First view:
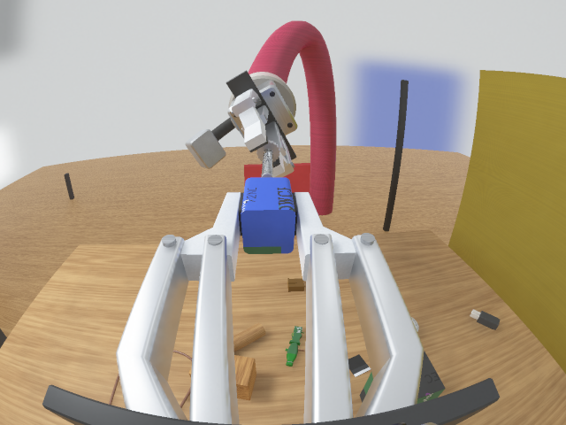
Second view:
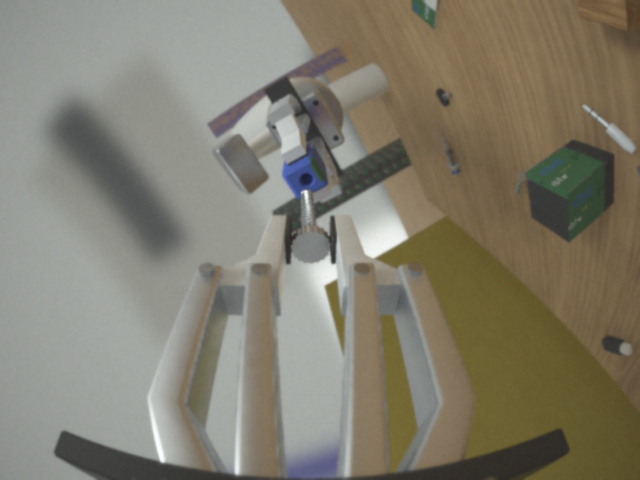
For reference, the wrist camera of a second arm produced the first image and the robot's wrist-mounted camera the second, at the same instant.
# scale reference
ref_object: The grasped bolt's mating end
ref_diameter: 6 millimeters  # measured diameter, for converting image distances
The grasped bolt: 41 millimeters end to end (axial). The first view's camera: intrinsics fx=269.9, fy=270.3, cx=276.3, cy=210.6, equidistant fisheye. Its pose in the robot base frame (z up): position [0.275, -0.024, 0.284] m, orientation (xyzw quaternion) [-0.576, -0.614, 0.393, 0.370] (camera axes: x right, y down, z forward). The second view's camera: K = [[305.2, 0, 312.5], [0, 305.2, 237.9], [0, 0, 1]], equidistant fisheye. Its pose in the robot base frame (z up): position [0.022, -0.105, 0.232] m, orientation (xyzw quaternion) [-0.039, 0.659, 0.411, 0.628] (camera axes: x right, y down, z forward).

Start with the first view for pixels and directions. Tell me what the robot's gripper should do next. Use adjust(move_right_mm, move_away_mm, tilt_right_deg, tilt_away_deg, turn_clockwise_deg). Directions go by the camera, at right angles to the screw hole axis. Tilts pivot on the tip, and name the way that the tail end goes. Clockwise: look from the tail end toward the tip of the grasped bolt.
adjust(0.4, -0.2, -1, -1, 0)
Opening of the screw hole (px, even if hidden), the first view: [268, 196]
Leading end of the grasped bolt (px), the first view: [267, 178]
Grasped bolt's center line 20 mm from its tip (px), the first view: [267, 163]
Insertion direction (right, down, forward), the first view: [0.04, 0.55, -0.83]
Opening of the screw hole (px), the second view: [306, 180]
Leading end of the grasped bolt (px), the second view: [307, 194]
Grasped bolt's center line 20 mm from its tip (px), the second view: [308, 217]
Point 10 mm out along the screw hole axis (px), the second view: [306, 188]
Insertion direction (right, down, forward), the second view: [-0.03, -0.57, 0.82]
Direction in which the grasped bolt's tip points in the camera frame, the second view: [-0.05, -0.58, 0.81]
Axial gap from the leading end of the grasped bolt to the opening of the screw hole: 18.4 mm
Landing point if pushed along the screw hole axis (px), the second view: [306, 179]
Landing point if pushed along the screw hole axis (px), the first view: [267, 197]
